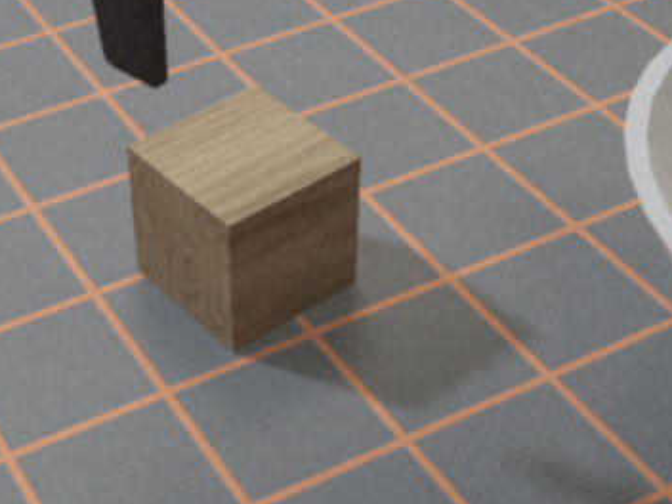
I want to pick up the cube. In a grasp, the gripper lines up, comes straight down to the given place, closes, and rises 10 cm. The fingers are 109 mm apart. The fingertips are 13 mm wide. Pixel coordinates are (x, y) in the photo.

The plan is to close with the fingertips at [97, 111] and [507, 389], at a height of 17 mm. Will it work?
Yes.
